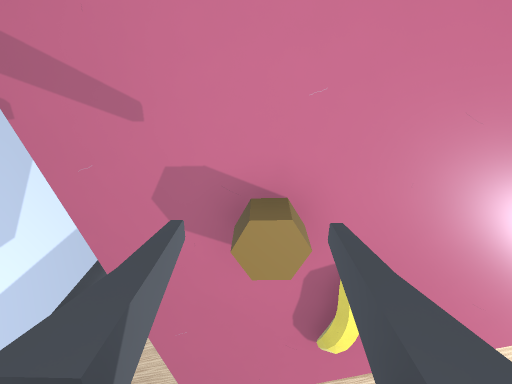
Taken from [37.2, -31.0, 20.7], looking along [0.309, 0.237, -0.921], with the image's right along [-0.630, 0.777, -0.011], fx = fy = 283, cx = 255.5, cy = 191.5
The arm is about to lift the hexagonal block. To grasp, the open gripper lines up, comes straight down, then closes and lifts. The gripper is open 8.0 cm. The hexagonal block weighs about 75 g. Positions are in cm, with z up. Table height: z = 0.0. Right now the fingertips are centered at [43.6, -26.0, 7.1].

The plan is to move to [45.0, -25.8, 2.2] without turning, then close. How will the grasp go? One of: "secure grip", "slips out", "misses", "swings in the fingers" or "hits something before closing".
slips out

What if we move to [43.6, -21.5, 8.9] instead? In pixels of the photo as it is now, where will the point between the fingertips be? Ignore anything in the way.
[321, 294]

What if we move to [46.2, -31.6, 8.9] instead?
[130, 221]
